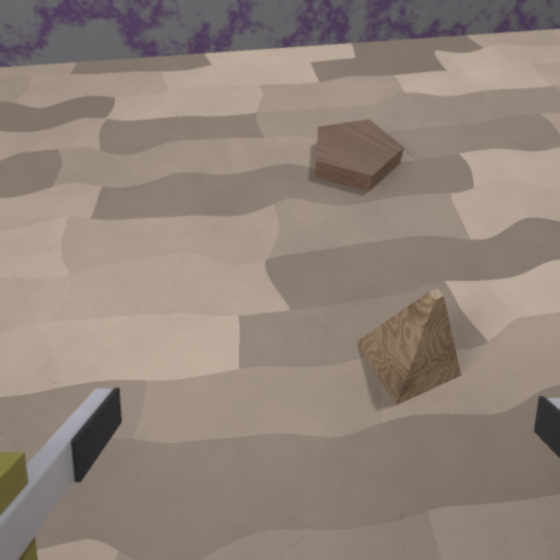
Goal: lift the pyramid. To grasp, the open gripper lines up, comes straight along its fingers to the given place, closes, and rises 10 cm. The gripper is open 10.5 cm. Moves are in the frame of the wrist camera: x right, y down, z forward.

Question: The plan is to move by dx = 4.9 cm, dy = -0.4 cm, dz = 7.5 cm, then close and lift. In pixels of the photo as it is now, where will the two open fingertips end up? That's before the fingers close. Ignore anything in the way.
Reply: [300, 347] and [554, 351]

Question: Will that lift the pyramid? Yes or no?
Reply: No
